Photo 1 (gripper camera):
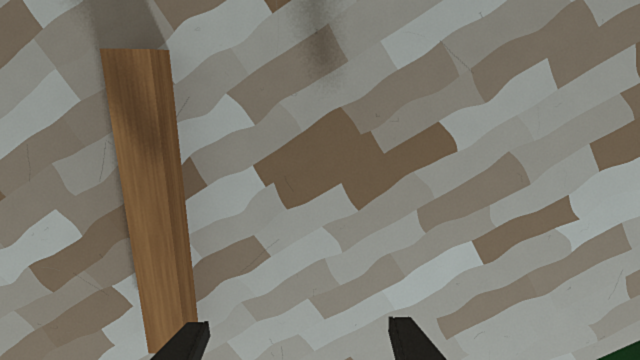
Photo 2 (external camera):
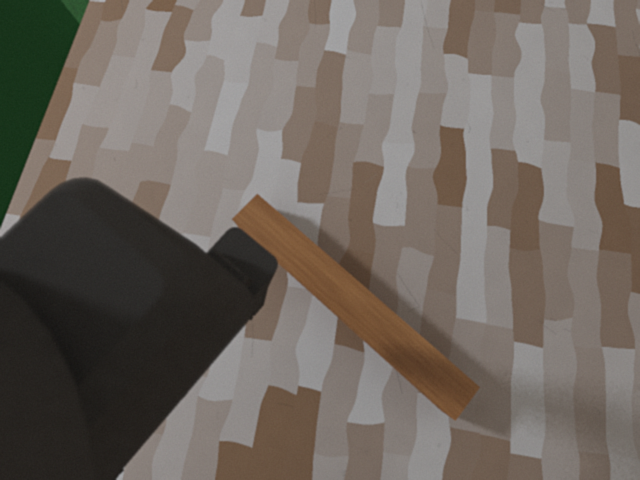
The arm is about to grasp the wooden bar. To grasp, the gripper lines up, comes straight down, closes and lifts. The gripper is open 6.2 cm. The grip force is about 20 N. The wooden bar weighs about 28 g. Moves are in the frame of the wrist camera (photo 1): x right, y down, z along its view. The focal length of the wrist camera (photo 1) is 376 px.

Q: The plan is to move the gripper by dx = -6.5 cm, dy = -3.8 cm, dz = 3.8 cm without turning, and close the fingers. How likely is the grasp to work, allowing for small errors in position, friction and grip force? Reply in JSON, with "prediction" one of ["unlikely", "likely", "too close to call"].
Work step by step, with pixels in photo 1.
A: Open fingertips: (89, 209) and (227, 205)
Their height above the table: 0.6 cm
Way in: clear.
The fingers overlap it by 1.3 cm from their tips.
Width at the pads: 1.7 cm
Once gripped, the pads press on it head-on.
Weight: about 28 g
Center of mass: (158, 212), 0.1 cm horizontally from the middle of where it's gripped
The pads can hold that.
Answer: {"prediction": "likely"}

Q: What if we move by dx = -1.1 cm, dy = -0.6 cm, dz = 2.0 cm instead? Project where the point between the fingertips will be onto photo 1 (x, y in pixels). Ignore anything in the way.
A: (274, 292)

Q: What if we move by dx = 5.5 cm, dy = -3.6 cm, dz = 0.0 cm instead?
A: (458, 222)

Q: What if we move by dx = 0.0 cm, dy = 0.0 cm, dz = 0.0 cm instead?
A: (298, 326)

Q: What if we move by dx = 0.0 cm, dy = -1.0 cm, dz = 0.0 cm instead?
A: (298, 295)

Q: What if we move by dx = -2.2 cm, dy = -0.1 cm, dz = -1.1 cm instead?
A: (228, 336)

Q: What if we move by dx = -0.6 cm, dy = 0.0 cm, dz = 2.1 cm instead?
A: (287, 306)
